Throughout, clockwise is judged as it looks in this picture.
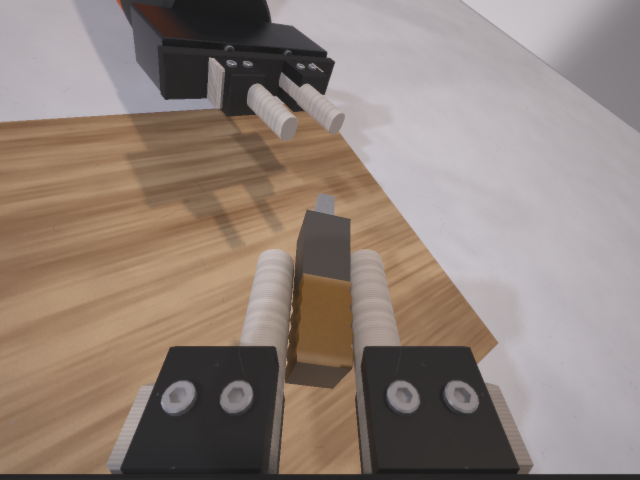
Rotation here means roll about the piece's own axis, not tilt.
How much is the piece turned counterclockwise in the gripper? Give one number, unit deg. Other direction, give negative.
-15
